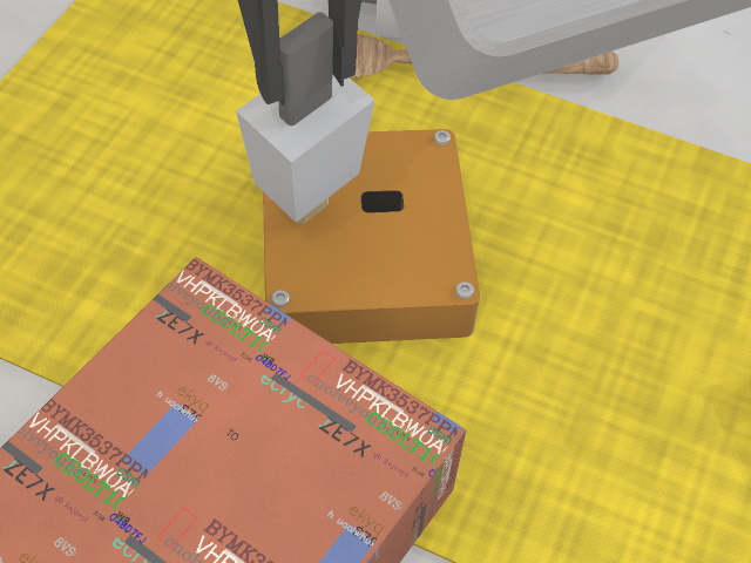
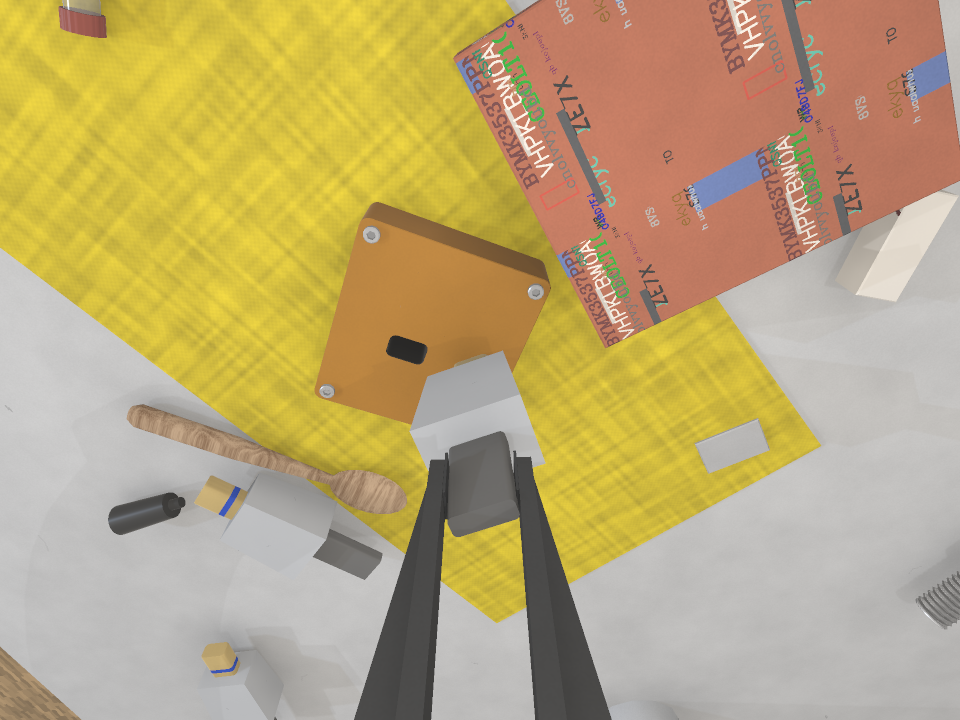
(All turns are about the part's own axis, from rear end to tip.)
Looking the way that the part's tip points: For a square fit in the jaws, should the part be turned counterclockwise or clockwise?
Clockwise
